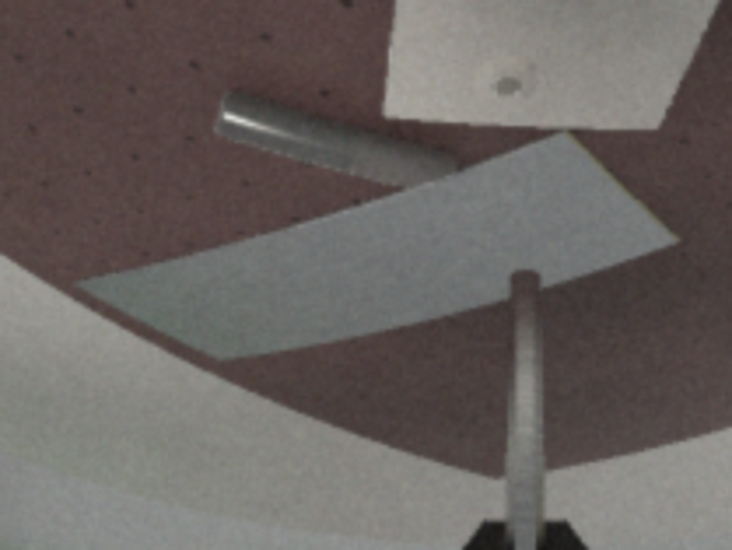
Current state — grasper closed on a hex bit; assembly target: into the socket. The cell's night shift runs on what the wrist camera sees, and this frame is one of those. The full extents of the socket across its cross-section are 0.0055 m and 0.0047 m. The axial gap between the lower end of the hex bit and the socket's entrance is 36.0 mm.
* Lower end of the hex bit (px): (525, 273)
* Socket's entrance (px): (507, 87)
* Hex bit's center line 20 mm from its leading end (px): (525, 404)
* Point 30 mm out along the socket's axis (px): (521, 239)
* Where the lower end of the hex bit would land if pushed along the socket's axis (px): (507, 86)
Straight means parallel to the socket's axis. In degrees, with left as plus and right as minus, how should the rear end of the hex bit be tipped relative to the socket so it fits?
-5°
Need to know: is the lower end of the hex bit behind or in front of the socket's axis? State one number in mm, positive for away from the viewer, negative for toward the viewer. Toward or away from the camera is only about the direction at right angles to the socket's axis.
-0.2
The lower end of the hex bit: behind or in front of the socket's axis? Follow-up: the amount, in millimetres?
0.2 mm in front
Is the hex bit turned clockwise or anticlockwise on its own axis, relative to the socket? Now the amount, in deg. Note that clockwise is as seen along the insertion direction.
Can't tell exactly from this view: probably between 10 degrees clockwise and 39 degrees anticlockwise. I'd look again from closer, or from another side.
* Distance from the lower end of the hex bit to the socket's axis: 0.2 mm
